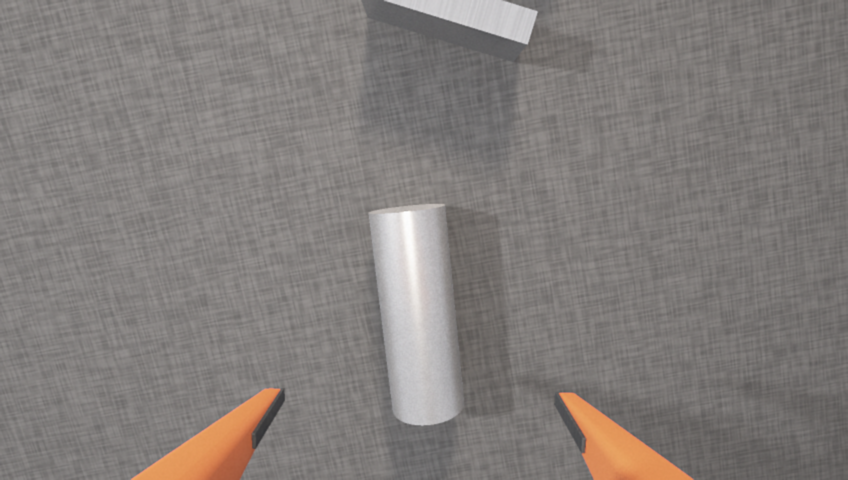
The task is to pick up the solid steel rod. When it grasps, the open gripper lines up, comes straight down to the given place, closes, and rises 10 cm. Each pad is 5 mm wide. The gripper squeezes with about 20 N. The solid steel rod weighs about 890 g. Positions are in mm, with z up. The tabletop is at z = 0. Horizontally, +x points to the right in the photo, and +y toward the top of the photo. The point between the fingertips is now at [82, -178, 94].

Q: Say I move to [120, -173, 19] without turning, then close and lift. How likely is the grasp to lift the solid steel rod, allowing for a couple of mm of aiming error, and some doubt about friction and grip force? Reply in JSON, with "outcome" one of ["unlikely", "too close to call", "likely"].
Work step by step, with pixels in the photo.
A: Open fingertips: [403, 313] and [586, 315]
Their height above the table: 19 mm
Way in: a finger hits the solid steel rod at [401, 319].
Answer: {"outcome": "unlikely"}

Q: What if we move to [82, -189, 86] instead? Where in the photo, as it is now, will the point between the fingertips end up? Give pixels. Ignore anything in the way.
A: [420, 414]

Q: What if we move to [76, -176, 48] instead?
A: [407, 341]

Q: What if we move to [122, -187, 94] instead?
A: [533, 420]

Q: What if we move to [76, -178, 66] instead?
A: [405, 361]
